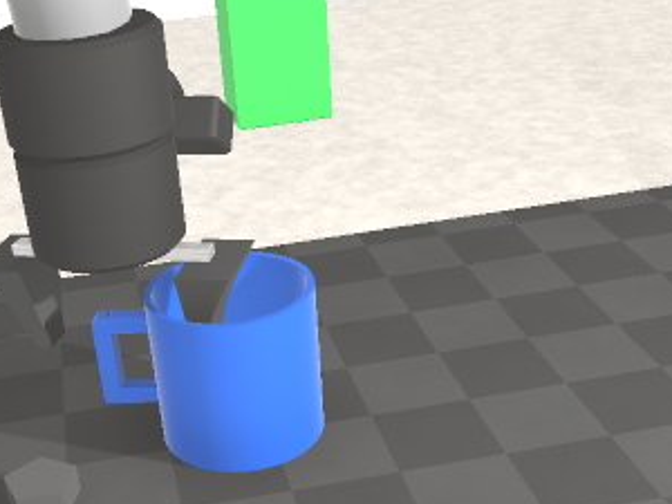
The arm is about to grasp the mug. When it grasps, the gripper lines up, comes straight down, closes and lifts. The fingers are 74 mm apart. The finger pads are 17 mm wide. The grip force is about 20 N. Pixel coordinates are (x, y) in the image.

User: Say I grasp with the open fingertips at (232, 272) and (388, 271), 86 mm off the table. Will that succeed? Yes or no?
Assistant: No
